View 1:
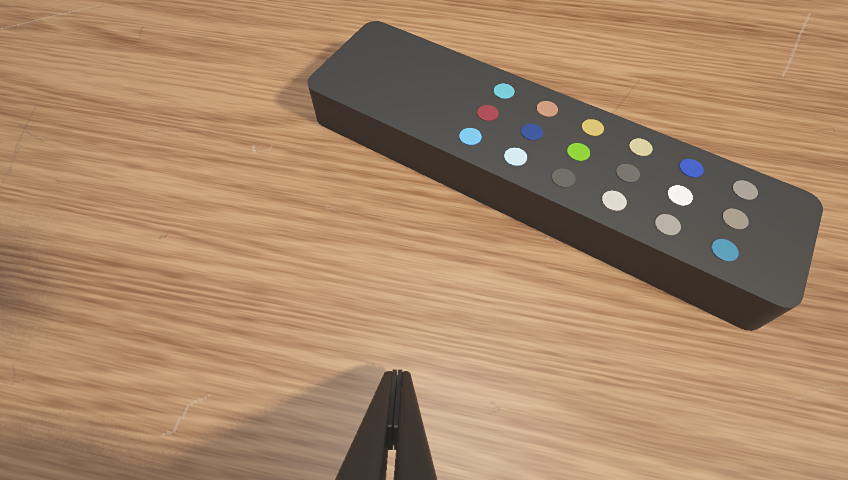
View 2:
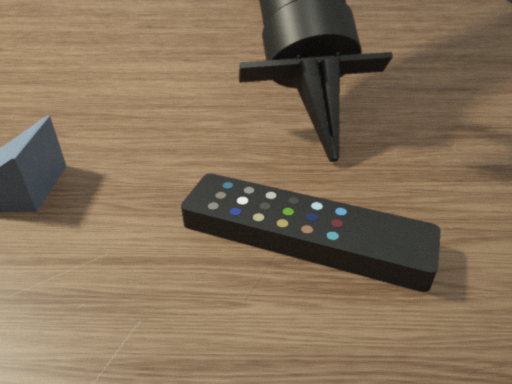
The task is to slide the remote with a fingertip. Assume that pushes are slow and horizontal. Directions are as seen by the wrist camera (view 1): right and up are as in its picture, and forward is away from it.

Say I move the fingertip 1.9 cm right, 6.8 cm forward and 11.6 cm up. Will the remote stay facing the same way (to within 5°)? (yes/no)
no

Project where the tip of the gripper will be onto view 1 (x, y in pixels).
(454, 44)

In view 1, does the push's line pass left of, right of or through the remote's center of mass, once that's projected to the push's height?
Left of it

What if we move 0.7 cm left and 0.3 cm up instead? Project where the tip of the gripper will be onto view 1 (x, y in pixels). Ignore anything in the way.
(371, 369)
